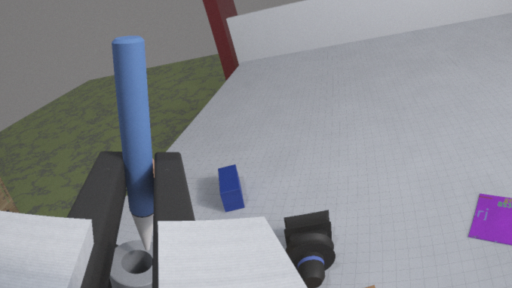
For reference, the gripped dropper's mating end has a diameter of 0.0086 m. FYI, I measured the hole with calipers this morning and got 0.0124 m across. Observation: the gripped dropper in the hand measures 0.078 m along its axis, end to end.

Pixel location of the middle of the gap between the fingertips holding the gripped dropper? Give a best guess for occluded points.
(140, 172)
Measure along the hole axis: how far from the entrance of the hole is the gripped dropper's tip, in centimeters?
0.73 cm
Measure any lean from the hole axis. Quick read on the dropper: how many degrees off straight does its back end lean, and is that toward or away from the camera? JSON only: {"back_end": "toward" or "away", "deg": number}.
{"back_end": "away", "deg": 6}
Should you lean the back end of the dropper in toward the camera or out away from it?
toward
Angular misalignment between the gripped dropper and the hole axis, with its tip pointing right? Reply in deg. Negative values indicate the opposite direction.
-1
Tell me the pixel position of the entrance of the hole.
(137, 261)
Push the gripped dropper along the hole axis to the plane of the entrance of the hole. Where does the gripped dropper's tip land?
(148, 260)
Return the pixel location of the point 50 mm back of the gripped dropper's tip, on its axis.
(135, 128)
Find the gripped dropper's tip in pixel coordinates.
(147, 248)
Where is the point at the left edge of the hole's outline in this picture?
(121, 263)
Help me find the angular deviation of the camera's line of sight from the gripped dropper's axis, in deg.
46°
